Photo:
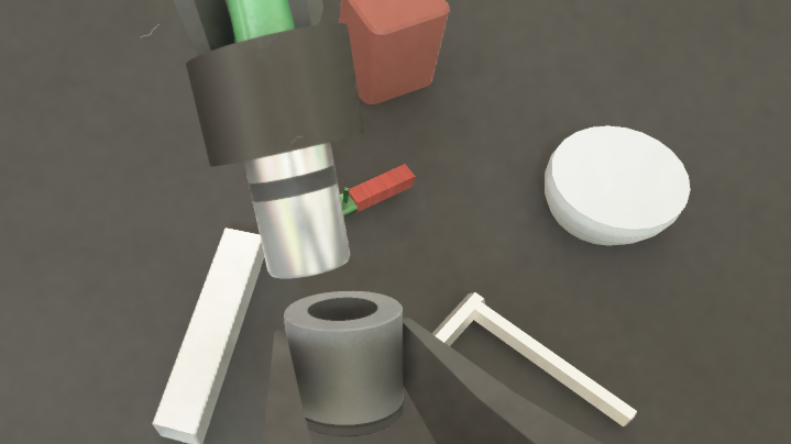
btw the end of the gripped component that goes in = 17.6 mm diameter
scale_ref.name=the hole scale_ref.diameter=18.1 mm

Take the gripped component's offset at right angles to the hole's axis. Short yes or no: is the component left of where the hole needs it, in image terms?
Yes
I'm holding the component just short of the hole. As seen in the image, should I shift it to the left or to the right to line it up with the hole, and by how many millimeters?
To the right, 7 mm
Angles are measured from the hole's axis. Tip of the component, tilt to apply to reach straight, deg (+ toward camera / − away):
-2°
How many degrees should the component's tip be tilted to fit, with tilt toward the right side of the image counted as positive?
-7°
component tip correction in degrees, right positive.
-7
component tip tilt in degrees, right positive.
7
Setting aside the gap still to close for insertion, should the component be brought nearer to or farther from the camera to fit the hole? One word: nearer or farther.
farther
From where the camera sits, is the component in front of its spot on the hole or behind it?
in front
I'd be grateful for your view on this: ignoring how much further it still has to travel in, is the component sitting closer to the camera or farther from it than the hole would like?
closer
